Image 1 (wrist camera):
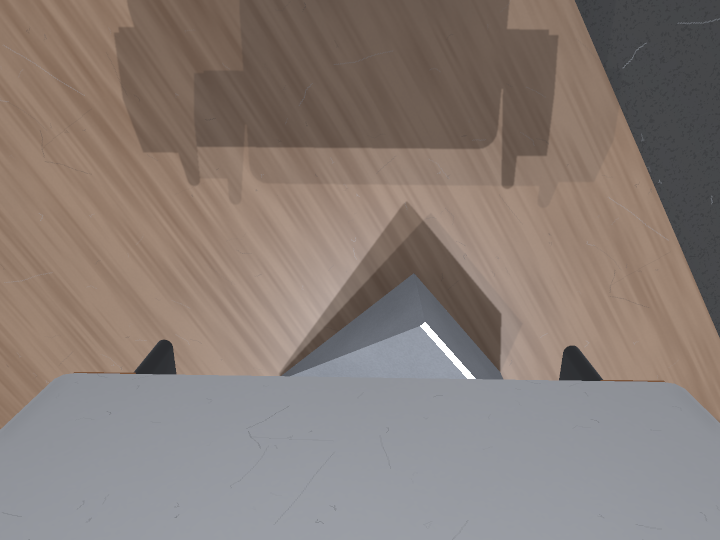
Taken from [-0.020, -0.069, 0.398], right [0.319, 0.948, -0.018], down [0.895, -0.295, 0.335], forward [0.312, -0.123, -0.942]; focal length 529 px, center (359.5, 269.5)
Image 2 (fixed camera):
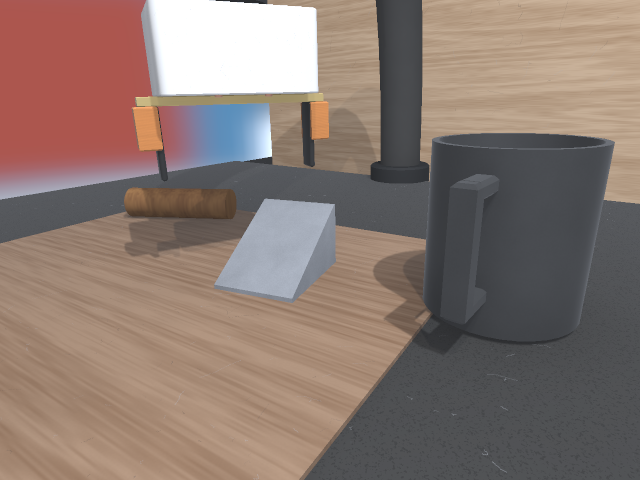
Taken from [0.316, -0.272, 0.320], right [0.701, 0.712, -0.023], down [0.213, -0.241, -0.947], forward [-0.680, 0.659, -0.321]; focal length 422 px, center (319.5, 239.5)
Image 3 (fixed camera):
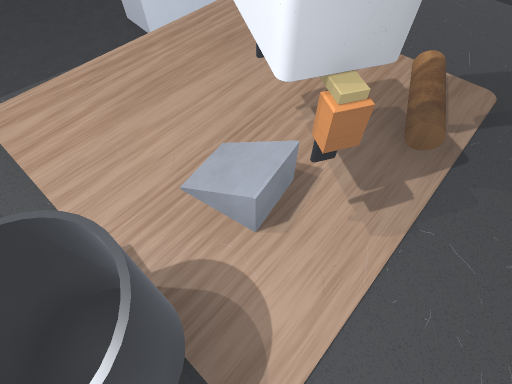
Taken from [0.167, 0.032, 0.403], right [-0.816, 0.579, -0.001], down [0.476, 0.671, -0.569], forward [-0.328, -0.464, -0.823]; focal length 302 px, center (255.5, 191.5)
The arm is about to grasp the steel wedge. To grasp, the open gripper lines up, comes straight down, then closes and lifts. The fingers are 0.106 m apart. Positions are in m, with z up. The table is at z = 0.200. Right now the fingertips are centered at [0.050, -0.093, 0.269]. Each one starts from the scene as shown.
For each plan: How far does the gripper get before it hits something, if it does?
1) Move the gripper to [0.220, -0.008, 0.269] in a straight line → About 0.176 m
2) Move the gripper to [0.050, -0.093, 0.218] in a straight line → All the way
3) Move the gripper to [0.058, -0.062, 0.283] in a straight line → All the way
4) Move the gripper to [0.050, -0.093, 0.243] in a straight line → All the way
